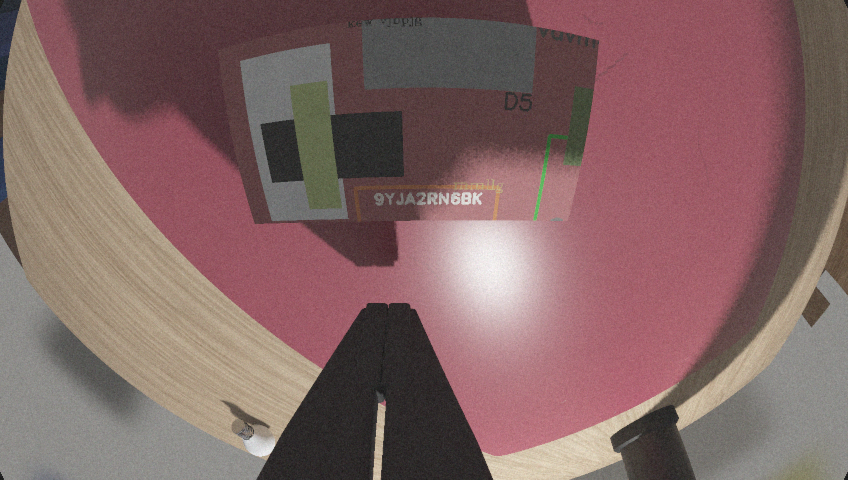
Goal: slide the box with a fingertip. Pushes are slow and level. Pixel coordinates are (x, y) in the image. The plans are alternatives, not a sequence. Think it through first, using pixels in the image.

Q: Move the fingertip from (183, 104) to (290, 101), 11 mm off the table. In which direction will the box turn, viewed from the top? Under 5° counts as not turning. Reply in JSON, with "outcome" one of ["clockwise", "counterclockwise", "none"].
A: Center of mass: (408, 111)
The line of the push goes through the center of mass.
That leaves almost no lever to turn it.
Answer: {"outcome": "none"}

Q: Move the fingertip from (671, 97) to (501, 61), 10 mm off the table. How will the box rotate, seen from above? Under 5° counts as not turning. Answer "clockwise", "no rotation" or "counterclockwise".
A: Center of mass: (408, 111)
Looking along the push, its line passes 11 mm right of the center of mass.
Pushing on the right turns it counterclockwise.
Answer: counterclockwise

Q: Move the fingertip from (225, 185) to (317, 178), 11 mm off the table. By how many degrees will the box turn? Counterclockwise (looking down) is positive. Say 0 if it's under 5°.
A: Center of mass: (408, 111)
Looking along the push, its line passes 15 mm right of the center of mass.
Pushing on the right turns it counterclockwise.
Answer: 14
